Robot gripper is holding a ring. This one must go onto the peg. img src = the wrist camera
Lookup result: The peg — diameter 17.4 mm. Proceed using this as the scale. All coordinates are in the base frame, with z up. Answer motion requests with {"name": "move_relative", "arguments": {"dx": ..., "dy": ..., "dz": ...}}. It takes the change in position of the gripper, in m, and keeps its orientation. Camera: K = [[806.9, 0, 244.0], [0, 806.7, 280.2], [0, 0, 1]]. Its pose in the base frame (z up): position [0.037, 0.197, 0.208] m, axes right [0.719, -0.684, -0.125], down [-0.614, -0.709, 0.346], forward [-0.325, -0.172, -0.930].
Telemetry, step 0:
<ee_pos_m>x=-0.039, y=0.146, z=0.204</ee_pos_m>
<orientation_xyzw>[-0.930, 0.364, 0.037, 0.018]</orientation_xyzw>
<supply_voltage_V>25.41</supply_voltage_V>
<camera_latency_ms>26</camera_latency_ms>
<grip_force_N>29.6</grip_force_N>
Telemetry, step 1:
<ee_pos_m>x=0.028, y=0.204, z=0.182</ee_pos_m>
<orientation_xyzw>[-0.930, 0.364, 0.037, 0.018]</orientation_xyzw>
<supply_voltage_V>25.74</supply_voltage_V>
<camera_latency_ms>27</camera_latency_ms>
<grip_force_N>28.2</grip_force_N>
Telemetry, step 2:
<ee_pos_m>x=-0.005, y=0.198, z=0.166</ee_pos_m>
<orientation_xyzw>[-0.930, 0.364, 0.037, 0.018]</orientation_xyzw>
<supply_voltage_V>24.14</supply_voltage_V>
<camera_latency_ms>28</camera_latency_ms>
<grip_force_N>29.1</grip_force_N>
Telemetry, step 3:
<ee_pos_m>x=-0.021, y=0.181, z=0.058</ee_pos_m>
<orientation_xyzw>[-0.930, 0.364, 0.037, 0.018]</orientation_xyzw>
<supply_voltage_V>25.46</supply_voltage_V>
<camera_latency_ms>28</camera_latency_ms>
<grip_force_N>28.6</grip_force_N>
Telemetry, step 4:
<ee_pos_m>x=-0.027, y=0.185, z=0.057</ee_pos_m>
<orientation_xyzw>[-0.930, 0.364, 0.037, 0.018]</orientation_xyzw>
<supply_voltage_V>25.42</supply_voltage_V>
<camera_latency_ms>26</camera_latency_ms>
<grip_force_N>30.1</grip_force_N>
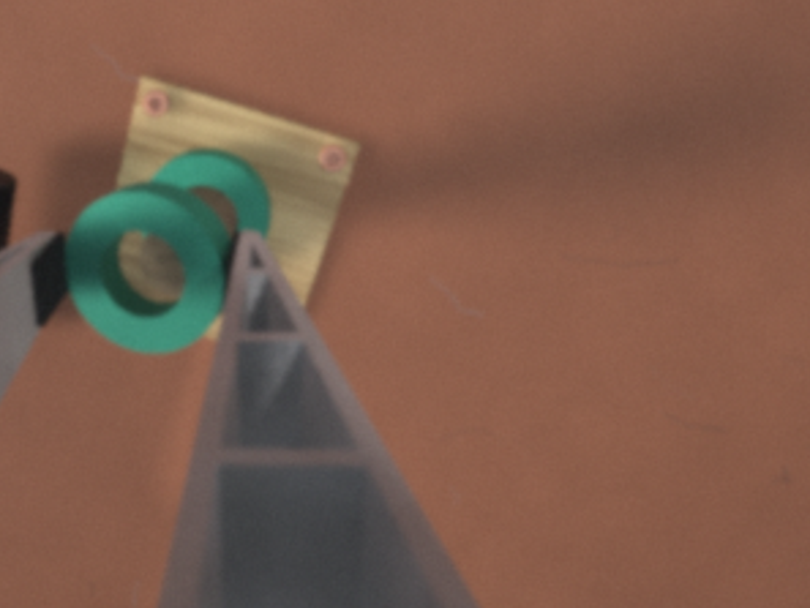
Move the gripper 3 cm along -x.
{"name": "move_relative", "arguments": {"dx": -0.030, "dy": 0.000, "dz": 0.000}}
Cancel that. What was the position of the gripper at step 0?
x=-0.039, y=0.146, z=0.204
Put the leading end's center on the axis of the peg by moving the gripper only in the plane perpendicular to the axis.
{"name": "move_relative", "arguments": {"dx": -0.001, "dy": -0.004, "dz": 0.000}}
